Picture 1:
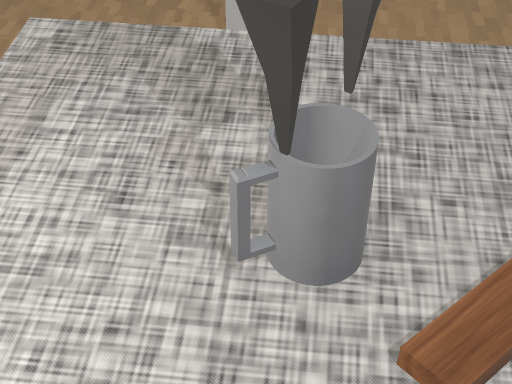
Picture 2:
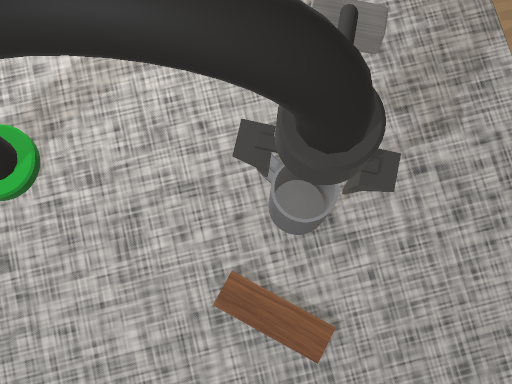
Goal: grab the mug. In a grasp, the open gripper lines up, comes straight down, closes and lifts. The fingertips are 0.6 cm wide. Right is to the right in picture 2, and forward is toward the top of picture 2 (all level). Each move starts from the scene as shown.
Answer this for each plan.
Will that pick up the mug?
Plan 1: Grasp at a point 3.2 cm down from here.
Yes
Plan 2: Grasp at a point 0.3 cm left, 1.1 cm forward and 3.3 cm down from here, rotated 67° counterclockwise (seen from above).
No
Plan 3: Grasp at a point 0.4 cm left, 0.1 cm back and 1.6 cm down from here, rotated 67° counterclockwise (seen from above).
Yes
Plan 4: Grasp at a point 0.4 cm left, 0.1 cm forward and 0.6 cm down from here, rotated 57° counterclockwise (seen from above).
No
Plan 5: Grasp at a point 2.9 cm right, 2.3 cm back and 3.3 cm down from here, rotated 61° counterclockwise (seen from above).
No
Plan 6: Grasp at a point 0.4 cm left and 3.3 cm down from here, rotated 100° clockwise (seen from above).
Yes
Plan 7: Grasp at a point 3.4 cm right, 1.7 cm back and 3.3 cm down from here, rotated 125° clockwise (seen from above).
No
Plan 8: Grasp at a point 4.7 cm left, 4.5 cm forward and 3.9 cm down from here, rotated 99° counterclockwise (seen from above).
No
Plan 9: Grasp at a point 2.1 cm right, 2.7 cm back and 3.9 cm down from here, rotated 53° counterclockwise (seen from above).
No
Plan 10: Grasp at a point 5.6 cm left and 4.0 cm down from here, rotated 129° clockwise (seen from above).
No
